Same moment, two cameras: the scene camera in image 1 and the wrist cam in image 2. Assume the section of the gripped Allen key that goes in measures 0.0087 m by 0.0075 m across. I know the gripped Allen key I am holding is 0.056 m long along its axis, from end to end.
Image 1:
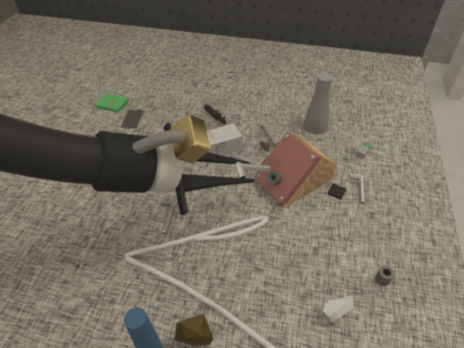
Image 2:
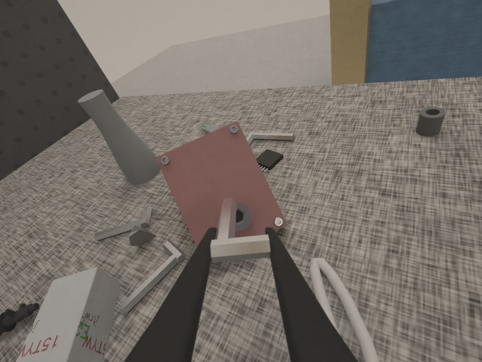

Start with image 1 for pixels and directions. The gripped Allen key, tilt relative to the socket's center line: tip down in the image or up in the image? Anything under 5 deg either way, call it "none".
up
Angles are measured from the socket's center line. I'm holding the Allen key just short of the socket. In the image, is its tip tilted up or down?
Up
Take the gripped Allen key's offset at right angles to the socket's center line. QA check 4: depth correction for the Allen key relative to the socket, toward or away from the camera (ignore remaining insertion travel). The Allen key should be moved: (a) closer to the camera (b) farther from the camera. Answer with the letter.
b
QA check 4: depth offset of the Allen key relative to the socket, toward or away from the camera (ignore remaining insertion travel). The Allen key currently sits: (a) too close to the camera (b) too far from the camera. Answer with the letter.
a
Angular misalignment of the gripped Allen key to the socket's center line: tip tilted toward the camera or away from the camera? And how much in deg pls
toward, 17 deg
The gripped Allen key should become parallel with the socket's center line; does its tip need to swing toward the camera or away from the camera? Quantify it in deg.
away, 17 deg
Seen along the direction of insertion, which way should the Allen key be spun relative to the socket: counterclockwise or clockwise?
It should be spun counterclockwise.
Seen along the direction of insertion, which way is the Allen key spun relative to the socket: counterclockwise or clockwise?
It's spun clockwise.
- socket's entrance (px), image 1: [272, 177]
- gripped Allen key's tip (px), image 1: [269, 168]
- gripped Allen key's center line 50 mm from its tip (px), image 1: [240, 166]
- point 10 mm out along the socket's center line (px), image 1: [269, 176]
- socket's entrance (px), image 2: [237, 216]
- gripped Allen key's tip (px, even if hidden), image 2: [229, 203]
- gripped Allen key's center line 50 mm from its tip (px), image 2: [223, 247]
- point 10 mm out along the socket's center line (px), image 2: [238, 217]
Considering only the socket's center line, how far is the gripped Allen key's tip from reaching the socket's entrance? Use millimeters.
Hard to tell at this size: probably 10 to 66 mm. A closer look would help.
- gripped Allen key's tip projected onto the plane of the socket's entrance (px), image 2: [229, 203]
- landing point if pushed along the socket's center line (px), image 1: [276, 171]
